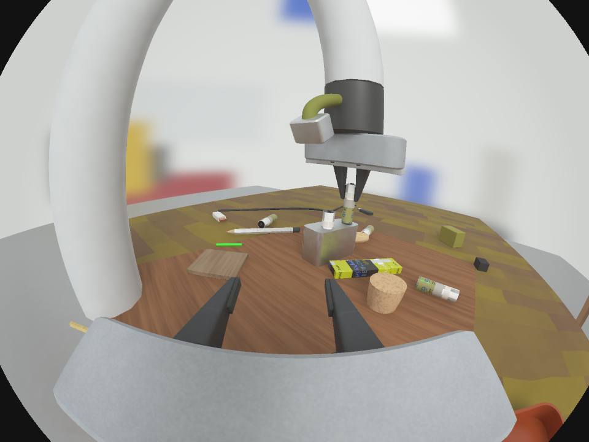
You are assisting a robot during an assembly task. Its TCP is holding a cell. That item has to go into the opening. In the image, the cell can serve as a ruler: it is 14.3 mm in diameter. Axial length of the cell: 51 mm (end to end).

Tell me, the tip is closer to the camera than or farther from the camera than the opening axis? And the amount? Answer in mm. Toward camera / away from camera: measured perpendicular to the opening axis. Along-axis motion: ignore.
Unclear from this view: somewhere between 5.0 mm closer and 15.0 mm farther. A closer look or another angle would help.
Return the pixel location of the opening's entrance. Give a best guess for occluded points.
x=346, y=223
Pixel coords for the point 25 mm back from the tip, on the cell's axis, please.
x=349, y=203
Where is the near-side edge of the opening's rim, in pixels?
x=346, y=224
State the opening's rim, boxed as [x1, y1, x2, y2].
[341, 221, 352, 224]
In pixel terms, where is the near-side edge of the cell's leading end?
x=346, y=223
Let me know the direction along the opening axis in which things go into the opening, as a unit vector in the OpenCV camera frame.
[-0.08, 0.95, 0.29]
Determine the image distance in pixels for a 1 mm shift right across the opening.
0.8
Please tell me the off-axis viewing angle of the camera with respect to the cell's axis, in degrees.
76
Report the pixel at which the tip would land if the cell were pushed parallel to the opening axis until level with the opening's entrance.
x=346, y=223
